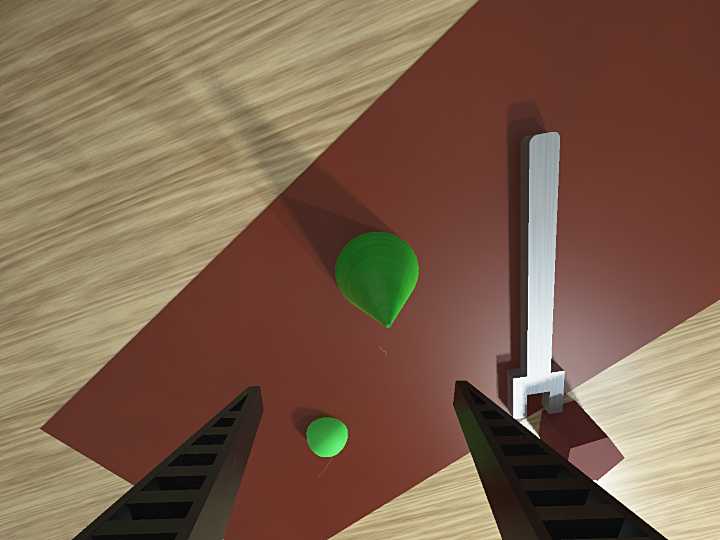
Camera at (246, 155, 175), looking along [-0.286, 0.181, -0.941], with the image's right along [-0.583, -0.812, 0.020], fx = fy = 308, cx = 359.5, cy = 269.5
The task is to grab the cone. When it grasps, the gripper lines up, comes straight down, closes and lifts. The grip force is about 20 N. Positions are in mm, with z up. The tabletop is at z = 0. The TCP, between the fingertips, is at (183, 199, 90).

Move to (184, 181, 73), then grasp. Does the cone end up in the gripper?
No.

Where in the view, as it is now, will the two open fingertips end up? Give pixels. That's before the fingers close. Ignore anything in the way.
(309, 341) and (481, 337)

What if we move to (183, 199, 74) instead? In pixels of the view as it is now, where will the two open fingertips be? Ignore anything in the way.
(273, 368) and (441, 363)

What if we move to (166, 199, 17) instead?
(317, 326) and (430, 323)

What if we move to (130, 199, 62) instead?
(353, 428) and (491, 424)

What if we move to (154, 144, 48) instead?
(419, 315) and (559, 311)

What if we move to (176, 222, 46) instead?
(261, 365) and (394, 362)

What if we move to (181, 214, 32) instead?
(273, 335) and (398, 332)

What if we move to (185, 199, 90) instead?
(258, 395) and (451, 389)

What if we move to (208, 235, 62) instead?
(177, 352) and (332, 348)
